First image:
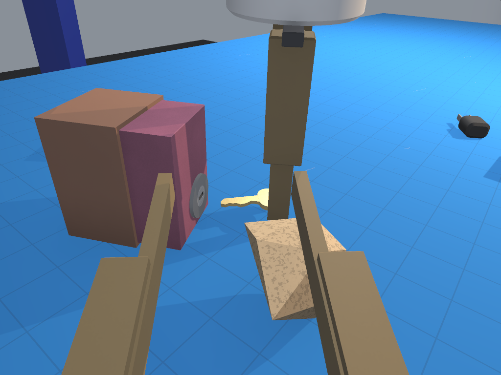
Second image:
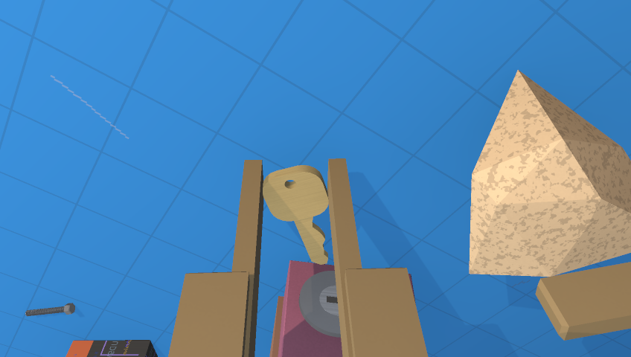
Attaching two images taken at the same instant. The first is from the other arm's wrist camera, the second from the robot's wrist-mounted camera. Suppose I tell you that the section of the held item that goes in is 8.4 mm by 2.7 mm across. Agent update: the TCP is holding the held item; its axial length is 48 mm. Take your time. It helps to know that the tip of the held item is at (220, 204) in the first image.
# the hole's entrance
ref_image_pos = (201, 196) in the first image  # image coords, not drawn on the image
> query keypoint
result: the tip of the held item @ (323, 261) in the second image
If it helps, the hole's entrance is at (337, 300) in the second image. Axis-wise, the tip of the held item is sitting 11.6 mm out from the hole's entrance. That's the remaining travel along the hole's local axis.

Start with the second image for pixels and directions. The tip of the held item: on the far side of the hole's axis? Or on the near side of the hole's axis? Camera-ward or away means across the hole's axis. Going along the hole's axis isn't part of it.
far side
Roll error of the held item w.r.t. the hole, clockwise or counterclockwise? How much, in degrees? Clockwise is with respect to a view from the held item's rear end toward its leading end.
counterclockwise, 4.1°
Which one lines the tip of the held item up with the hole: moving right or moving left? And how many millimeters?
right, 9 mm
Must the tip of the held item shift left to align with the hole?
no
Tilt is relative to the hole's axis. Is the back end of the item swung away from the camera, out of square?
No
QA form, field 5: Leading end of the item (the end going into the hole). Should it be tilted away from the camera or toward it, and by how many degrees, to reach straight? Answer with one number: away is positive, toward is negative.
-6.3°
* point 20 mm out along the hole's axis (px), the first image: (229, 200)
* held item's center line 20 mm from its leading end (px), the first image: (248, 201)
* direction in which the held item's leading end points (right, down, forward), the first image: [-0.98, 0.09, -0.16]
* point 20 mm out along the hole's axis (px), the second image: (346, 267)
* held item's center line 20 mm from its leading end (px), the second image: (309, 227)
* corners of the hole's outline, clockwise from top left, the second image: (326, 296), (347, 298), (348, 304), (326, 302)
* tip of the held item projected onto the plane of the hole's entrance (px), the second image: (319, 279)
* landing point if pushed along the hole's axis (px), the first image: (205, 201)
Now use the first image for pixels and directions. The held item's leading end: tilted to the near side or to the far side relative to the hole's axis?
near side
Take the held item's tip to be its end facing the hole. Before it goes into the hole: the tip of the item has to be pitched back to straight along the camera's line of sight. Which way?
Away from the lens
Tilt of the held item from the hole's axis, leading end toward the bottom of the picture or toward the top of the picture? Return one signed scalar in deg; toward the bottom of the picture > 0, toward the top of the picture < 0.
14.6
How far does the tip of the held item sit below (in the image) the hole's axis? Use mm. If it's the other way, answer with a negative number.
3
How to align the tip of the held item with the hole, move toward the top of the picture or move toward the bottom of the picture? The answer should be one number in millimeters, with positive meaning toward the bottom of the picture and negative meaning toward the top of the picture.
-3
